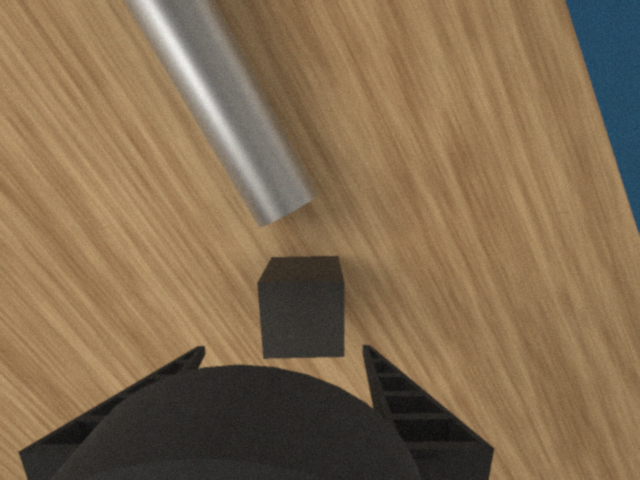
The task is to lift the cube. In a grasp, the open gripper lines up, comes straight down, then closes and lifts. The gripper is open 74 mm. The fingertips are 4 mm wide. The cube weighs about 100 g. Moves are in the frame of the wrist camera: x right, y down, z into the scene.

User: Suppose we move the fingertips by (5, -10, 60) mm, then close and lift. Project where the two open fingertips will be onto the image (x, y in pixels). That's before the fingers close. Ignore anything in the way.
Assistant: (247, 301) and (355, 300)

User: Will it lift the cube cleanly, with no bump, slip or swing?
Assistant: Yes.

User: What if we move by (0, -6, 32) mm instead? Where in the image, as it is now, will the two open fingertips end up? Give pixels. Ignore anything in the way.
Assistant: (227, 317) and (354, 317)

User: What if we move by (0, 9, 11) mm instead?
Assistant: (214, 358) and (359, 357)
